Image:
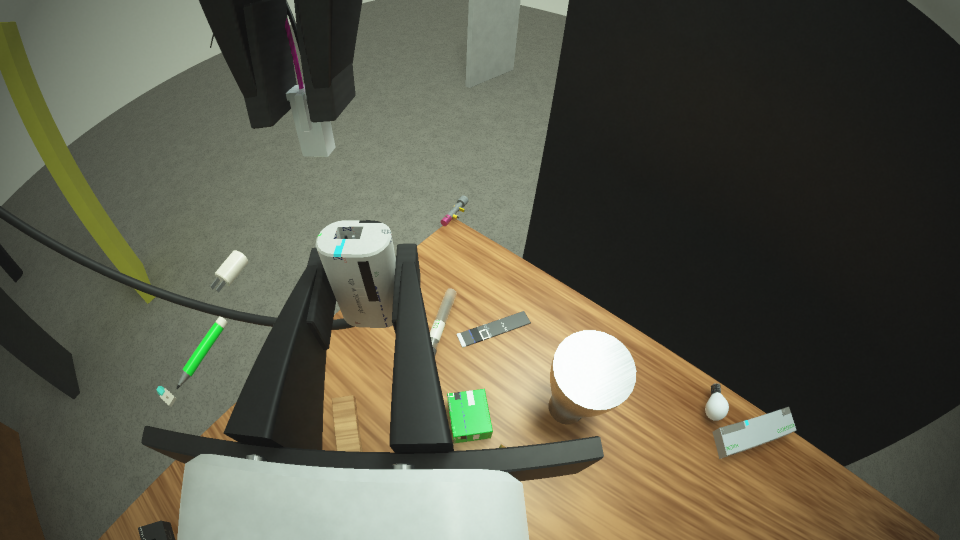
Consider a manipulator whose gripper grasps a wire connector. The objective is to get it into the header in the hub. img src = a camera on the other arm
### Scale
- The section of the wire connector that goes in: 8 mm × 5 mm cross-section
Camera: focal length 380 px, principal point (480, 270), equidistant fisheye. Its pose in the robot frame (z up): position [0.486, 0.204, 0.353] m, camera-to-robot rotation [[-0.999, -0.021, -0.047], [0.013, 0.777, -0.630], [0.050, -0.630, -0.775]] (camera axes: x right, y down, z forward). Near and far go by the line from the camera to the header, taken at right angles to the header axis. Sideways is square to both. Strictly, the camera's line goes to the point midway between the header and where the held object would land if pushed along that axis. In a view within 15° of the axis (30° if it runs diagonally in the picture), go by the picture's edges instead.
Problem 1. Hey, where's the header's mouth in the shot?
(348, 232)
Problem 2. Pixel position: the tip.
(319, 152)
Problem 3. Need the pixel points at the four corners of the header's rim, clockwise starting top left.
(337, 226), (363, 226), (359, 239), (333, 238)
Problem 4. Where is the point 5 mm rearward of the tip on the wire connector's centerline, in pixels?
(315, 136)
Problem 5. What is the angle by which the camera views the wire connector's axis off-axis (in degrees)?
62°
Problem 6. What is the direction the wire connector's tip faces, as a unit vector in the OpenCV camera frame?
[-0.04, 0.66, 0.75]
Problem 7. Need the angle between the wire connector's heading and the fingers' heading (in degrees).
4°
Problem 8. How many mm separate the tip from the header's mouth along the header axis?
25.0 mm
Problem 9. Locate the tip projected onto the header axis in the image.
(331, 163)
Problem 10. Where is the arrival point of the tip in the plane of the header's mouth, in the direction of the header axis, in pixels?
(336, 220)
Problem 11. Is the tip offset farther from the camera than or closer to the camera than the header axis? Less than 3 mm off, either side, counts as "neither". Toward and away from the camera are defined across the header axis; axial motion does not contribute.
Farther
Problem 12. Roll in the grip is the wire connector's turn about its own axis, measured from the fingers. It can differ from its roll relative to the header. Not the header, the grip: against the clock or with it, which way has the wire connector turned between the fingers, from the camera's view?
with
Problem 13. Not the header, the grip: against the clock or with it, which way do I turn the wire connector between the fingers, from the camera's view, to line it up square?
against
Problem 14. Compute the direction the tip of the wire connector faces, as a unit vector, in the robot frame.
[-0.01, 0.04, -1.00]
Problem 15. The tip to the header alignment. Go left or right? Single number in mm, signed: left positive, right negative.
-2.5
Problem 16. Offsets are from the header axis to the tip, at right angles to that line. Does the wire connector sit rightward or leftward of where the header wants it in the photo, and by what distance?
Leftward, 2.5 mm
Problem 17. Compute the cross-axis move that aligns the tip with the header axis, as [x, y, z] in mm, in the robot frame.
[-5.3, 5.8, 0.3]
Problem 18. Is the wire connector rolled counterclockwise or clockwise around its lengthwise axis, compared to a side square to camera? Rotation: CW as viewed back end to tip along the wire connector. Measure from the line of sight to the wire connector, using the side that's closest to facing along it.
Clockwise
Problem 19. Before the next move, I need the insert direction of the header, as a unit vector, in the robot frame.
[-0.01, 0.04, -1.00]
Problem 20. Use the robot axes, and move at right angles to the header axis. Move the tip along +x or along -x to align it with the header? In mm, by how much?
-x, 5.3 mm
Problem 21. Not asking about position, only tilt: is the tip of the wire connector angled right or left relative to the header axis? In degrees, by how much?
0°
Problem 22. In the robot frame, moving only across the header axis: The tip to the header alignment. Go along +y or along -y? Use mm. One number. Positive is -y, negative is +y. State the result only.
-5.8
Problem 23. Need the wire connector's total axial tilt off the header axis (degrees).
0°
